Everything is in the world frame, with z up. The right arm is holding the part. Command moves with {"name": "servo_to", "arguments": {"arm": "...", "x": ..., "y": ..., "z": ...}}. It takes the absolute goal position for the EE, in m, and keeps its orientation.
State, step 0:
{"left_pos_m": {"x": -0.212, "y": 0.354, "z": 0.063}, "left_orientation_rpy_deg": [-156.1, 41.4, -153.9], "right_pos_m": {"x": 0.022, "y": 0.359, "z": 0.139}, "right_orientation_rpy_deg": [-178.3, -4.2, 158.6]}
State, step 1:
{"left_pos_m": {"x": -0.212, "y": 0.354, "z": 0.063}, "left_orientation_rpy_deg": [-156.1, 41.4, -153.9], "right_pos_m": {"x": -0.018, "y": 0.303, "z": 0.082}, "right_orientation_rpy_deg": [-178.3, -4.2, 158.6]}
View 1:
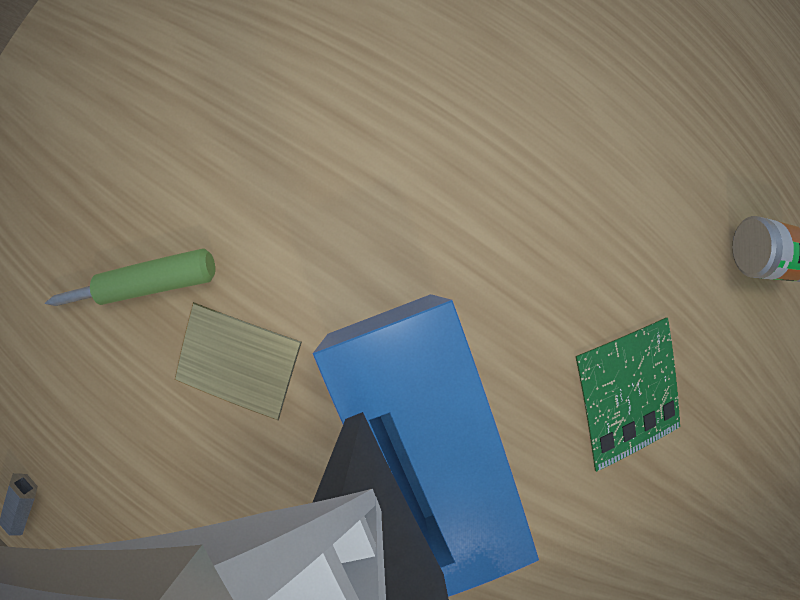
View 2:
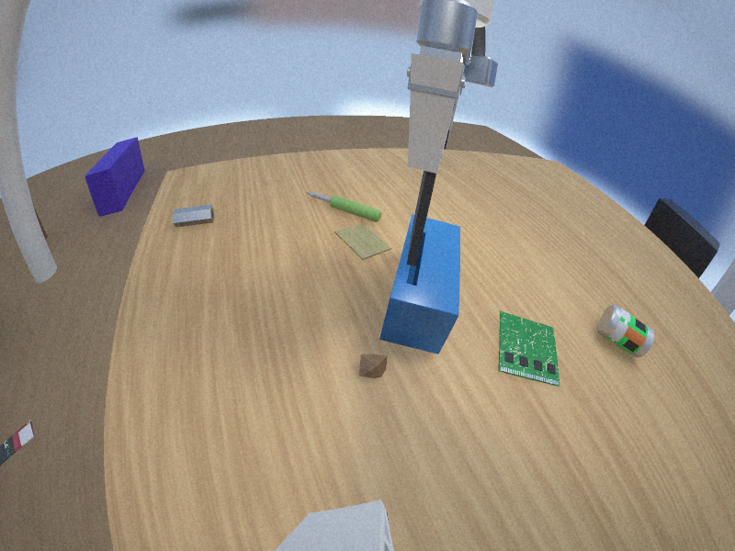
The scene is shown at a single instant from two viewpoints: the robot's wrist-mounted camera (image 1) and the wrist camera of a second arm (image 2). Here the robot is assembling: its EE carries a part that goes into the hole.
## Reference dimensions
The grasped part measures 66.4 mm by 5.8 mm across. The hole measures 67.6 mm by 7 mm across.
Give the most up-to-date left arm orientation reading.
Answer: [-156.1, 41.4, -153.9]
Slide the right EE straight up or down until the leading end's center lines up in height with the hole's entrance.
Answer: {"name": "servo_to", "arguments": {"arm": "right", "x": -0.018, "y": 0.303, "z": 0.074}}
